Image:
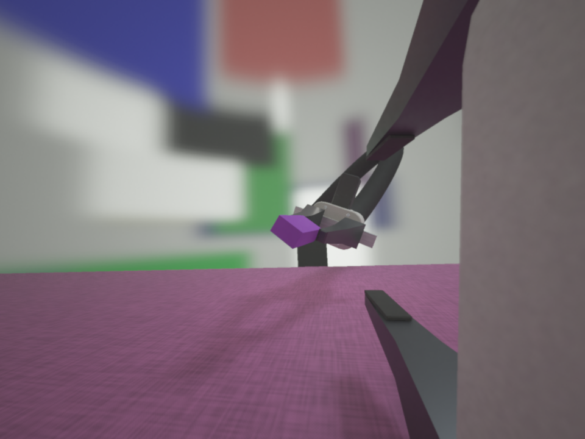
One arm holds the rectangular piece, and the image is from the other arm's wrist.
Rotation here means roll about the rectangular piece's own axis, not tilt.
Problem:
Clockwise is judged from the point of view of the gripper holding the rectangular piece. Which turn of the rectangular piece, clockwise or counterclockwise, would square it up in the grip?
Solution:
Clockwise
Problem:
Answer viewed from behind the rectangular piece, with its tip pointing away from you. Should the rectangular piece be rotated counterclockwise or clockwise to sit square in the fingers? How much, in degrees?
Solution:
Clockwise, 14°
